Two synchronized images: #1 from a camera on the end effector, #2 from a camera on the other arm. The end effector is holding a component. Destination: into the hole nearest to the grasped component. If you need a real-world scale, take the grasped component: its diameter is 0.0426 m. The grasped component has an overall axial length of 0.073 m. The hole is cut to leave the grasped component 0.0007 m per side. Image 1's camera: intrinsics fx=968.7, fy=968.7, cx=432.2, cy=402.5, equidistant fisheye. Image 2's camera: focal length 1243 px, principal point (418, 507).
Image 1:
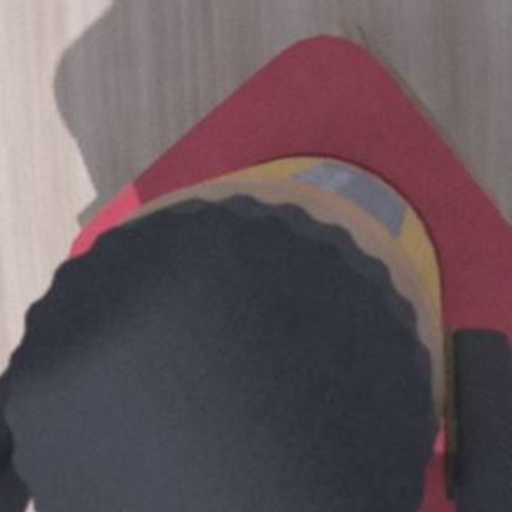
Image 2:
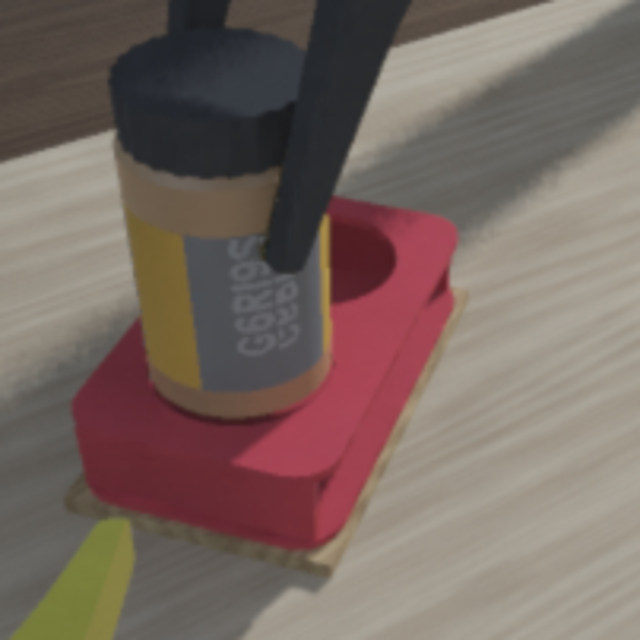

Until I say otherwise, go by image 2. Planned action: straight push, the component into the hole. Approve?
Yes. It's lined up and straight, so push it straight in.
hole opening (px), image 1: (309, 287)
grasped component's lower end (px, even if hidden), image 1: (308, 287)
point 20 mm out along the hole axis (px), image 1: (292, 312)
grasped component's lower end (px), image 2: (241, 365)
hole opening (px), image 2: (241, 365)
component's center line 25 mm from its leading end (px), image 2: (232, 277)
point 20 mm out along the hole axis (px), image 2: (234, 295)
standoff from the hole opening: 0 mm
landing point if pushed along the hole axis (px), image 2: (241, 365)
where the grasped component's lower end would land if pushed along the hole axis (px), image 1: (308, 287)
